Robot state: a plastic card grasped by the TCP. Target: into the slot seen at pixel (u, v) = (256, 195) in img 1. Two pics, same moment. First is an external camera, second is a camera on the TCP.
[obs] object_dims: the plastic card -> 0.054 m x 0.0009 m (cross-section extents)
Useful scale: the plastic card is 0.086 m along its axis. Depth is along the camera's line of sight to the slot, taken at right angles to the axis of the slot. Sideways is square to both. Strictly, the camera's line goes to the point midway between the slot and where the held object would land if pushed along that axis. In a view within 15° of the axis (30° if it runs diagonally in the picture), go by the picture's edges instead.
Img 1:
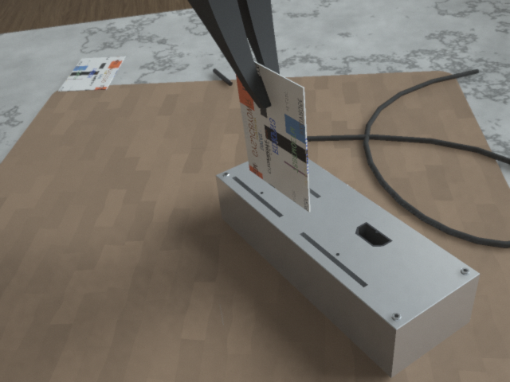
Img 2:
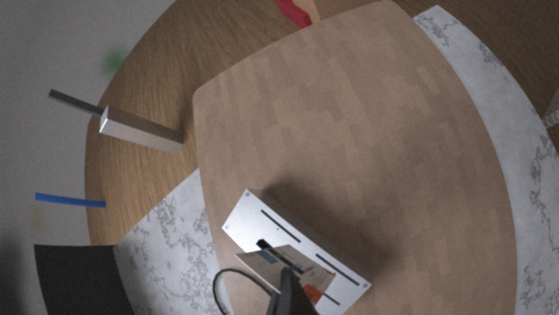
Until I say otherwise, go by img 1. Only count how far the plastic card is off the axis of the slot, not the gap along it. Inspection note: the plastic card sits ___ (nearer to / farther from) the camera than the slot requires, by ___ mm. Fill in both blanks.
Nearer to, 23 mm
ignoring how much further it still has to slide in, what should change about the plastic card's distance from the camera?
make it farther
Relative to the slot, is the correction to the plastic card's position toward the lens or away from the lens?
Away from the lens
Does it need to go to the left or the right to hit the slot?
left
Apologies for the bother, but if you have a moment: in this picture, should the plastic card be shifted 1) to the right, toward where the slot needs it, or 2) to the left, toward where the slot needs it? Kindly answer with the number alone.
2
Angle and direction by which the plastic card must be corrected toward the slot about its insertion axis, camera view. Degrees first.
5.9° clockwise
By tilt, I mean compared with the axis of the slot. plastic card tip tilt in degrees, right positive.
1.5
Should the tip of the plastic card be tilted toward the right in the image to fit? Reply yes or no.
no
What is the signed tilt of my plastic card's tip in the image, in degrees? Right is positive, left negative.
1.5°
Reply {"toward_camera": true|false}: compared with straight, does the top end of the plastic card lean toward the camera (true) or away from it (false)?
{"toward_camera": true}
